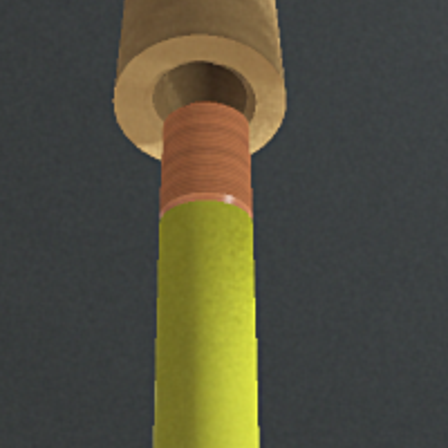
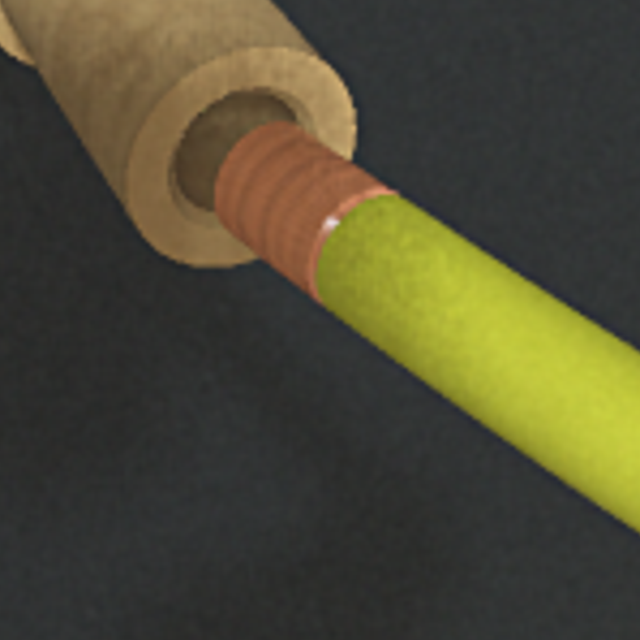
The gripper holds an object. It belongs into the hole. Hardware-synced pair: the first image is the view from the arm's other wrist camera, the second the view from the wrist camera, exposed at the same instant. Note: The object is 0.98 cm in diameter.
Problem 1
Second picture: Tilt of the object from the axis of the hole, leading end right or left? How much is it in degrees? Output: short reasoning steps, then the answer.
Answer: Leading end at (257, 174)
30 mm back along its center line: (526, 365)
If it were straight, that would be at (454, 416)
The difference has a component of 88.1 px right
At about 14.83 px/mm, that's 88.1 / 14.83 = 5.9 mm
Its rear end leans asin(5.9 / 30) = 11° that way, so its leading end points left
Final answer: left, 11°
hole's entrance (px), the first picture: (199, 105)
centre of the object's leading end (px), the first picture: (206, 122)
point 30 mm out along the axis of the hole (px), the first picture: (199, 311)
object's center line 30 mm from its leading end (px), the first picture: (206, 369)
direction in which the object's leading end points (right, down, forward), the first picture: [0.00, -0.82, 0.58]
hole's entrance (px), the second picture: (243, 160)
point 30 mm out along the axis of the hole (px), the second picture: (433, 395)
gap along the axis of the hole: 3.1 mm
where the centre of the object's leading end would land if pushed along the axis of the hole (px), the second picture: (241, 153)
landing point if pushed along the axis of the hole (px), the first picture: (205, 105)
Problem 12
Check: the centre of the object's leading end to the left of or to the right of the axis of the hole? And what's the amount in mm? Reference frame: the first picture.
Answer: right, 0.7 mm
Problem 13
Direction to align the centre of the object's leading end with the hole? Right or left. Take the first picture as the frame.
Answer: left
